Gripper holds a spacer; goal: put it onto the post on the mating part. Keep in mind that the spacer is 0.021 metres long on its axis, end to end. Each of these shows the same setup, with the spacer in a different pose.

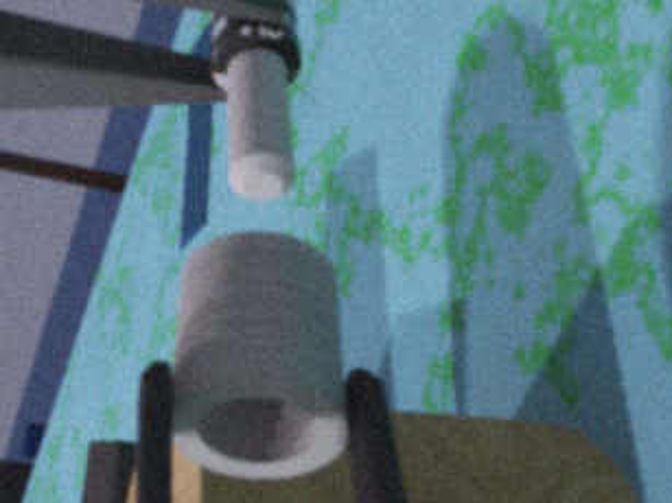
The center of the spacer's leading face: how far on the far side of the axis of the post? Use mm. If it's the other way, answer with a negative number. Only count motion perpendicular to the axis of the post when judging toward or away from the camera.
-2
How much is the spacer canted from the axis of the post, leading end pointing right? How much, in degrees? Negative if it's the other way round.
+2
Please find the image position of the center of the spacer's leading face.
(258, 281)
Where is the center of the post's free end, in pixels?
(262, 186)
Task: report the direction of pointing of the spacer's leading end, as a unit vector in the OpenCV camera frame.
[0.08, -0.66, 0.75]
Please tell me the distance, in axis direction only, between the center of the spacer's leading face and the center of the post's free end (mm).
19

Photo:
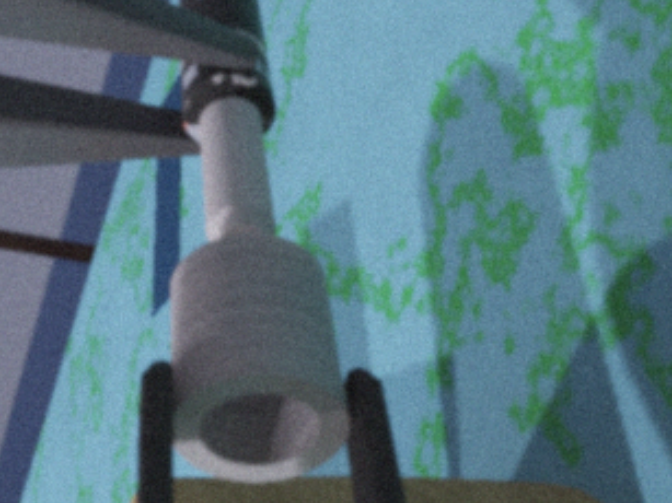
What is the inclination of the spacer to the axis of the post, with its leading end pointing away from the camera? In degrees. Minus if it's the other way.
0
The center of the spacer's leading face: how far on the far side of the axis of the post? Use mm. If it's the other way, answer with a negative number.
0
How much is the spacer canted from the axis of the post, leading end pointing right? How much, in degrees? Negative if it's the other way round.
+1
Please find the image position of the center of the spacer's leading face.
(248, 287)
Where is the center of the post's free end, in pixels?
(242, 240)
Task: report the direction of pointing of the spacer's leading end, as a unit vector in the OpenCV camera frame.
[0.01, -0.61, 0.79]
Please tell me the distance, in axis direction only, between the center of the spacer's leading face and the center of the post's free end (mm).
9

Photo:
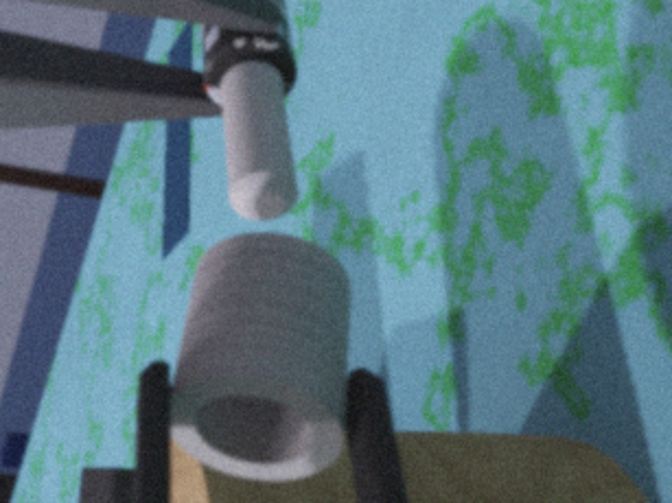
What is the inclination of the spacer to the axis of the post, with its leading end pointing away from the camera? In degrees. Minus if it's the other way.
+2
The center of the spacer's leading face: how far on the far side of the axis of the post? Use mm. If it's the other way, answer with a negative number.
+1
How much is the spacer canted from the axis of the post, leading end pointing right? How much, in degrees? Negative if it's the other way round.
+11
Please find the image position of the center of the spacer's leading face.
(272, 284)
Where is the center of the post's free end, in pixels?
(265, 206)
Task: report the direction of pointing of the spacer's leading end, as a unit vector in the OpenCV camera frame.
[0.18, -0.64, 0.75]
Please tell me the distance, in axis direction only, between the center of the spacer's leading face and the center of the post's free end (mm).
13

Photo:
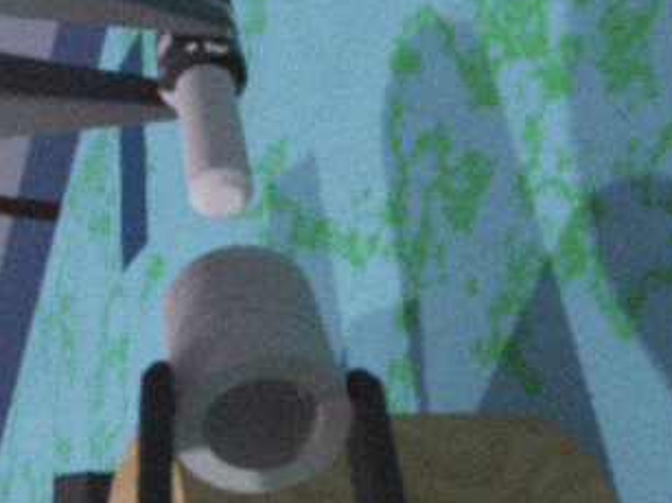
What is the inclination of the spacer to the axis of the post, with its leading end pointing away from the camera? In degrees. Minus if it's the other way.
+14
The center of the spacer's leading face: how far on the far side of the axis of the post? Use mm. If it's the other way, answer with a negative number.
+2
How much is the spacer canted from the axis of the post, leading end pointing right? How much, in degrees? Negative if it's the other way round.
-2
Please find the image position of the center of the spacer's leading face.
(237, 308)
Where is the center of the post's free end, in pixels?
(223, 201)
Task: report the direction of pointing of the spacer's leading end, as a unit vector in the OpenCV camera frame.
[-0.07, -0.44, 0.90]
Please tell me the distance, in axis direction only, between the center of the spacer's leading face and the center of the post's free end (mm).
18

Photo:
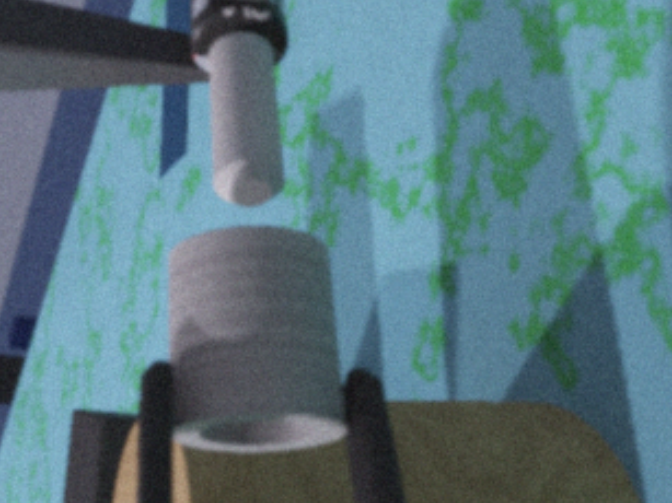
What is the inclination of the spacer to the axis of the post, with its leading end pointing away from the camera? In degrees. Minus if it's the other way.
-13
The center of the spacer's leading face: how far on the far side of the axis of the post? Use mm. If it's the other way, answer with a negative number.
-2
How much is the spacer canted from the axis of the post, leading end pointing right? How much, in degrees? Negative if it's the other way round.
+1
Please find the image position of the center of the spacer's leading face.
(248, 255)
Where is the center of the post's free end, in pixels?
(250, 194)
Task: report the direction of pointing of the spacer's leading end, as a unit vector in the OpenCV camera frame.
[-0.01, -0.87, 0.49]
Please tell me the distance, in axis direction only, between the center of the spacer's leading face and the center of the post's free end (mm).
11

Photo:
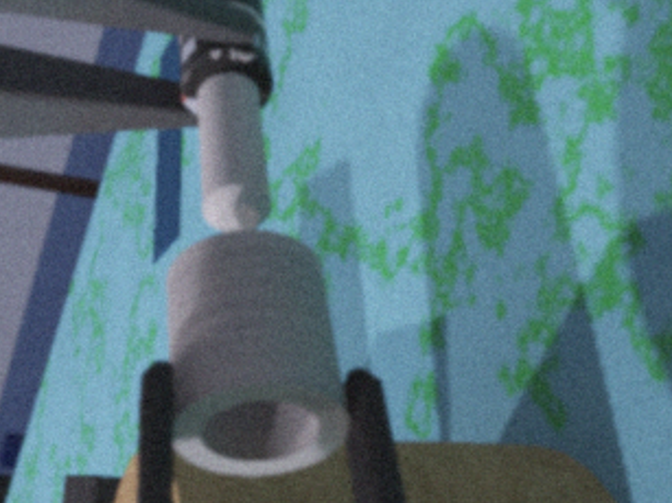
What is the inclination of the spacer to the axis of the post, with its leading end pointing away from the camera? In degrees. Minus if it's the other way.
-3
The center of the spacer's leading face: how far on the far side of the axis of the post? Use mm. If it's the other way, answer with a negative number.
-2
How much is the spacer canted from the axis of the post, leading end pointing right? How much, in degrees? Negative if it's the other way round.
-1
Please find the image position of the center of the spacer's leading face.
(244, 278)
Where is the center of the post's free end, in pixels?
(238, 219)
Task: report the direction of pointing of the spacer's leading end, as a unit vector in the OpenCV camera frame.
[-0.02, -0.69, 0.72]
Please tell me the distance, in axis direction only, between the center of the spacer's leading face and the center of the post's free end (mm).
12

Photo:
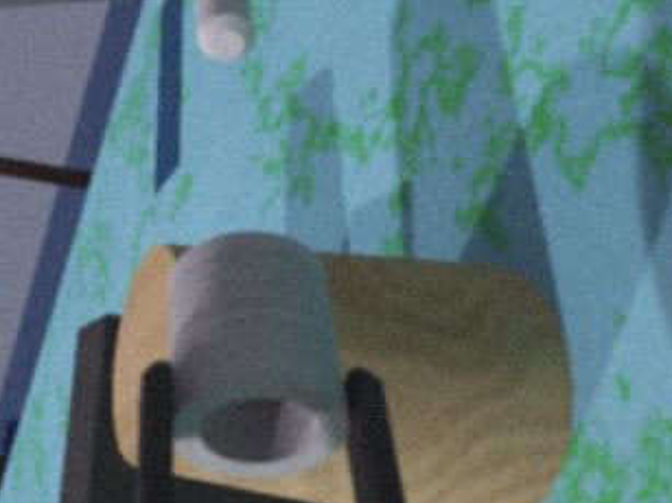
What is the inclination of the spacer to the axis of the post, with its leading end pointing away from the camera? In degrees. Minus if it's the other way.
0
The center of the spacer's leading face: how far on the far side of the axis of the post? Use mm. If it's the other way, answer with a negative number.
0
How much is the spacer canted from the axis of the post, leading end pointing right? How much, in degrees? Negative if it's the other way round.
0
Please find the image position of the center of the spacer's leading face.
(246, 282)
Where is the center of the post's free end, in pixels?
(226, 44)
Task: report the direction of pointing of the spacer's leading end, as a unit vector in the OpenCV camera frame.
[0.00, -0.66, 0.75]
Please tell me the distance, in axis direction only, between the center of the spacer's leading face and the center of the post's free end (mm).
51

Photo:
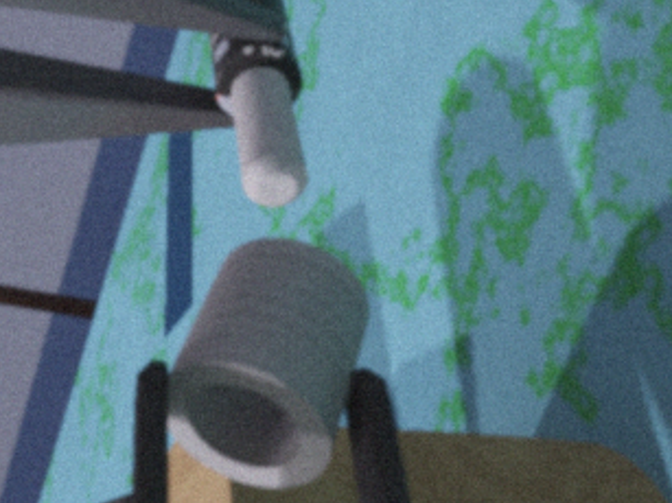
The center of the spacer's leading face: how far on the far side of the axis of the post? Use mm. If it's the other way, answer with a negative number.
+1
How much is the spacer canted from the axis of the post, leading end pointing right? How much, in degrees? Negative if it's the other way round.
+21
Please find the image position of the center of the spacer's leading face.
(292, 296)
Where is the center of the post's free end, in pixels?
(277, 188)
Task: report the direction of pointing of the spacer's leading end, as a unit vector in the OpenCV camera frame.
[0.36, -0.54, 0.76]
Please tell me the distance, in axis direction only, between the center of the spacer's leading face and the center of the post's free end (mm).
21
